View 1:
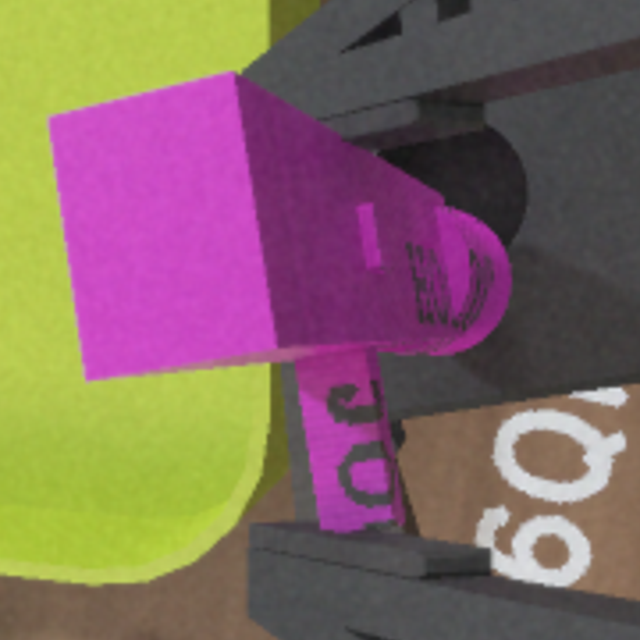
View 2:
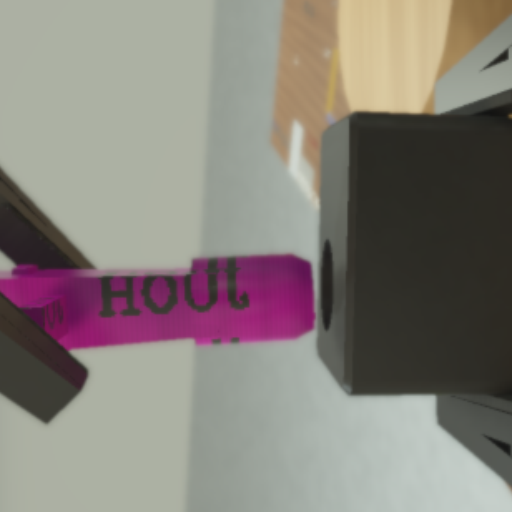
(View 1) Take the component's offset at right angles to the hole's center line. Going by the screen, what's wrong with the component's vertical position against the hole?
It's low
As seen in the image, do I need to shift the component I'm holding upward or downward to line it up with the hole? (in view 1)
upward
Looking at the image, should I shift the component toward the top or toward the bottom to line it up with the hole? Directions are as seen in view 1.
Shift it toward the top of the image.
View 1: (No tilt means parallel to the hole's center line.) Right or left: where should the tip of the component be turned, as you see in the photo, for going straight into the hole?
left
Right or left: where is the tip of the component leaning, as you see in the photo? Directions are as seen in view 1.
right
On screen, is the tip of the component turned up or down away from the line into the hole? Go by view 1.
down
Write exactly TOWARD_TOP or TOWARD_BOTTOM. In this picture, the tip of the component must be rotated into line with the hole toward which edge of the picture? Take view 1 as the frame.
TOWARD_TOP
